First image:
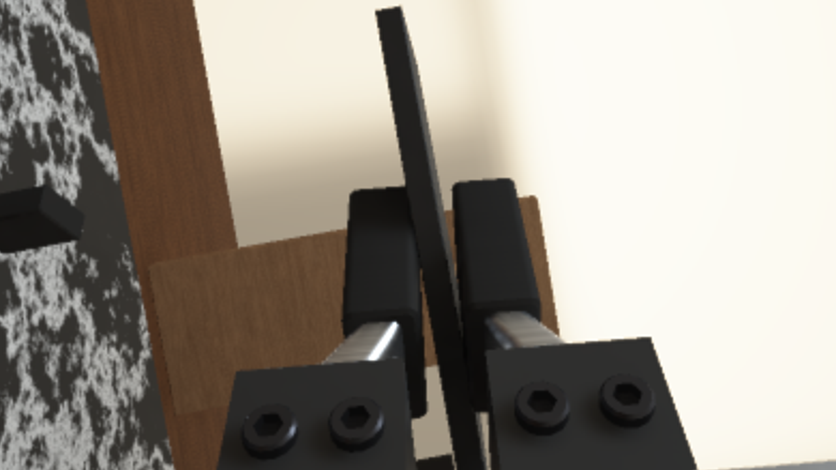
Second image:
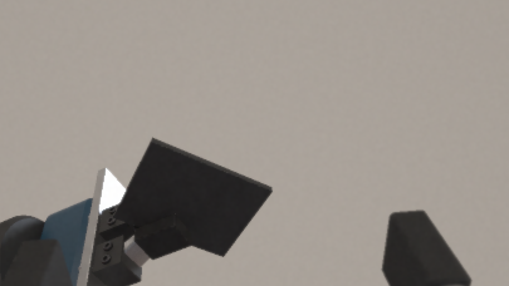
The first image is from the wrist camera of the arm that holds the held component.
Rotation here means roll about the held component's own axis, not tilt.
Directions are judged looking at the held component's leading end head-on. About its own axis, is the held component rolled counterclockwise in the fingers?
no
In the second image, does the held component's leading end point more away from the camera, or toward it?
toward
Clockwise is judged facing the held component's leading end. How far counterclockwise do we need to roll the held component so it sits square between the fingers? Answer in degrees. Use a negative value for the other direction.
6
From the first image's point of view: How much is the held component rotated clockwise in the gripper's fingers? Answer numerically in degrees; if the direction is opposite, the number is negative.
-6
